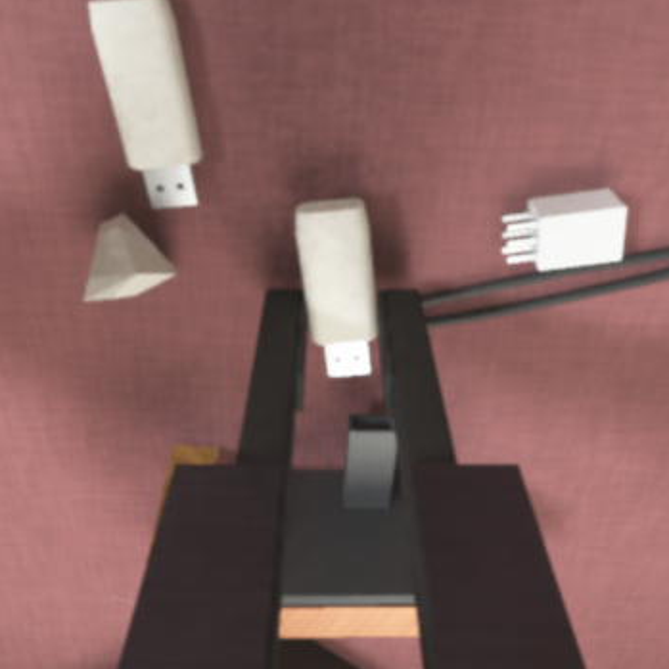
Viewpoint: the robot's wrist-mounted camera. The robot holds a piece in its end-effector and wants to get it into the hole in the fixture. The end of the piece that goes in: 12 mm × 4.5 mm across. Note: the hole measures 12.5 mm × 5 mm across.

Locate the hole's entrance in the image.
[372, 422]

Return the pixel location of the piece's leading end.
[349, 370]

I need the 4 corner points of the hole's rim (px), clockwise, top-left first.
[352, 416], [392, 417], [393, 428], [353, 428]

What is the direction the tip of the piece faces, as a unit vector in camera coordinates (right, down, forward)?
[0.11, 0.89, 0.44]

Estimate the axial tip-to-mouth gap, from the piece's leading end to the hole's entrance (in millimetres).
23 mm

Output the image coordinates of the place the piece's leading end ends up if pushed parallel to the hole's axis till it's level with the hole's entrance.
[345, 427]

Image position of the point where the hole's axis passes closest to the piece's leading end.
[378, 366]

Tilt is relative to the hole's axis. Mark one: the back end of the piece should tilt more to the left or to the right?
right

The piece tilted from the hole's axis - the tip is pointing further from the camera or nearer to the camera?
nearer

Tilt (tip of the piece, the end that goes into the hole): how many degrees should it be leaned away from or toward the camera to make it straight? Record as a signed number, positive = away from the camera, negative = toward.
3°

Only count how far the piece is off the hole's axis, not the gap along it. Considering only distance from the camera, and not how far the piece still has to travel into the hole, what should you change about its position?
Move it farther from the camera

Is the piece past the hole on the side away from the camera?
No
